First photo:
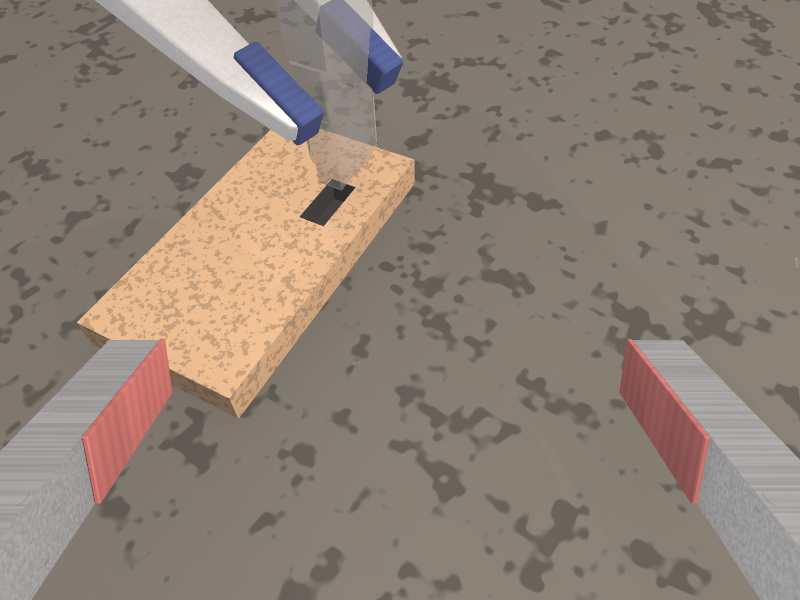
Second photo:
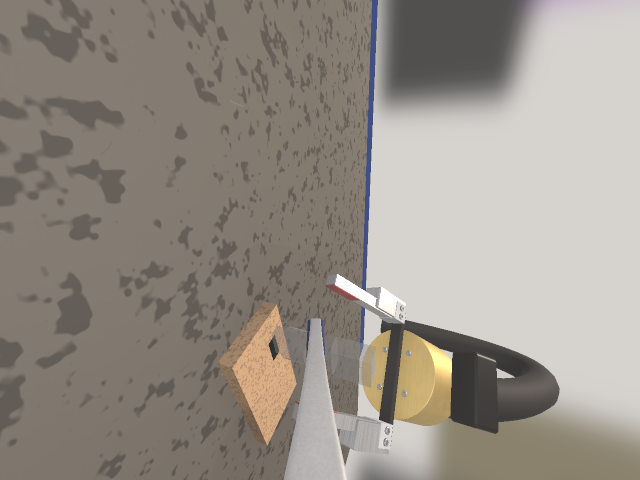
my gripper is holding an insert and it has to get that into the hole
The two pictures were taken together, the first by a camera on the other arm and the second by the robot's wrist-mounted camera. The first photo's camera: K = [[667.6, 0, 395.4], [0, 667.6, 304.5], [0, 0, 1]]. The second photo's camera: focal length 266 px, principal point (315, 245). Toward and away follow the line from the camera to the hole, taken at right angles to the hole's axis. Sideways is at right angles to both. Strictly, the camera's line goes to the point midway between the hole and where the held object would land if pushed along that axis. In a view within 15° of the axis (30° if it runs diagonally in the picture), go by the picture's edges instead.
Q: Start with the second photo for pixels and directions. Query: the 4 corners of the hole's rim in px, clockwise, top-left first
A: (274, 334), (279, 351), (273, 361), (268, 344)
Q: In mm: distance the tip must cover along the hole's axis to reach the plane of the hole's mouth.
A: 3 mm
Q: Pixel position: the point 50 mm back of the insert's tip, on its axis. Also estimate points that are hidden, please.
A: (368, 366)
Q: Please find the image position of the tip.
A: (276, 339)
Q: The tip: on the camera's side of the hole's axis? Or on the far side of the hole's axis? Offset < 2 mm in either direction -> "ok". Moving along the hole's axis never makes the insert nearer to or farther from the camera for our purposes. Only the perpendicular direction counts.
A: camera's side
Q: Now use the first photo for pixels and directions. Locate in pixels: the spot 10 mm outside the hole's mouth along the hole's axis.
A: (323, 169)
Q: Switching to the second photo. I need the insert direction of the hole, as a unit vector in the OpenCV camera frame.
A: [-0.92, -0.12, 0.37]
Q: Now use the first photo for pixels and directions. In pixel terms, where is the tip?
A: (345, 169)
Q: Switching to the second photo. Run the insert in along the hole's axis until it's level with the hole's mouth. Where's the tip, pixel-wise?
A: (271, 337)
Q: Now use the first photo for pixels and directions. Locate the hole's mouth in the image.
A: (327, 201)
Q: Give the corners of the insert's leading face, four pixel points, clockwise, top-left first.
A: (350, 149), (370, 156), (341, 190), (319, 182)
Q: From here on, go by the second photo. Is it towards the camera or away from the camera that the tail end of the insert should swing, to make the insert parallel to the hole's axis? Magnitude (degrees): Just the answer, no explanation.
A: 0°
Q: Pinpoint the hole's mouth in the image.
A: (274, 347)
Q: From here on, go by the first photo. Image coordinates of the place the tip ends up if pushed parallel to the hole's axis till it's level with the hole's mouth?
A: (347, 179)
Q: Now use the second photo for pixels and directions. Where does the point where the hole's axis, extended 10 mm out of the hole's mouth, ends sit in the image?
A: (289, 352)
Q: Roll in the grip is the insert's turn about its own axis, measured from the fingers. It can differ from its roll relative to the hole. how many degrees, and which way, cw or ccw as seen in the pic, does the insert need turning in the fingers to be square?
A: 14° cw
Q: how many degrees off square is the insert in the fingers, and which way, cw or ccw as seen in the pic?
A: 14° ccw
